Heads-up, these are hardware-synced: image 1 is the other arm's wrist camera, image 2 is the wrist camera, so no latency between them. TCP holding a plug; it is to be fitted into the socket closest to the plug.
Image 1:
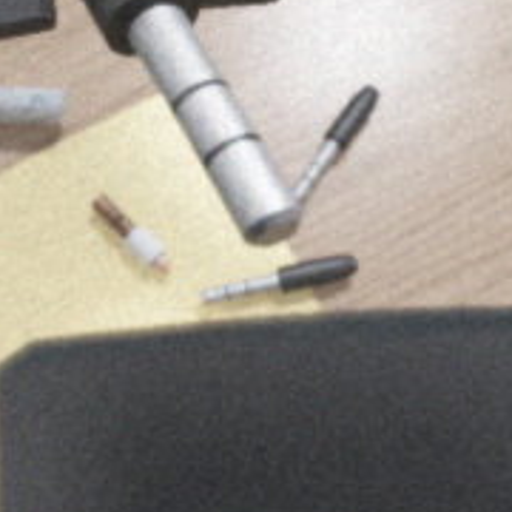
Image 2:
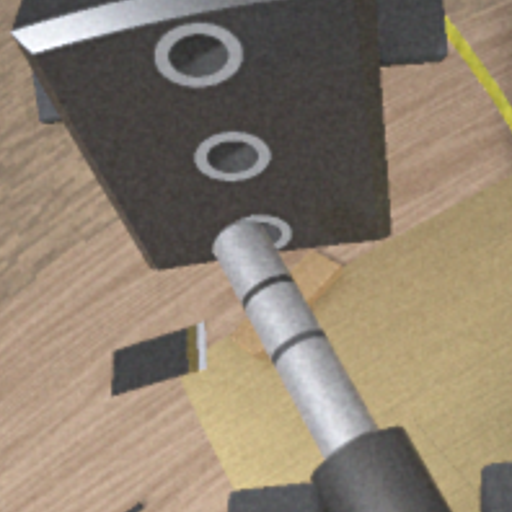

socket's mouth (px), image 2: (232, 157)
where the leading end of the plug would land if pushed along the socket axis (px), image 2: (236, 145)
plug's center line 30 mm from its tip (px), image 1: (153, 21)

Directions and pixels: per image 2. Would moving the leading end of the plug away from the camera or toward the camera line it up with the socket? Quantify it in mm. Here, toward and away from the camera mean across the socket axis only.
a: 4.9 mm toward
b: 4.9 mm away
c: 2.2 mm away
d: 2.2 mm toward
c

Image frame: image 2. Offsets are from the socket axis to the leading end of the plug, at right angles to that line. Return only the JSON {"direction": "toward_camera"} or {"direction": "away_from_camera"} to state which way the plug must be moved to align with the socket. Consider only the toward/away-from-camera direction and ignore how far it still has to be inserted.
{"direction": "away_from_camera"}

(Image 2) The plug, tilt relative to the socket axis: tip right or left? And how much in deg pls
left, 23°
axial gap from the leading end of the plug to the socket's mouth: 13.9 mm
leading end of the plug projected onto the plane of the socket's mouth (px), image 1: (287, 379)
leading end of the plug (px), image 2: (235, 233)
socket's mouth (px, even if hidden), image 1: (297, 383)
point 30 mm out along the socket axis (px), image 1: (279, 97)
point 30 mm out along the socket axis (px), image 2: (232, 367)
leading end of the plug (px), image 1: (278, 234)
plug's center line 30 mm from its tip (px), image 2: (358, 455)
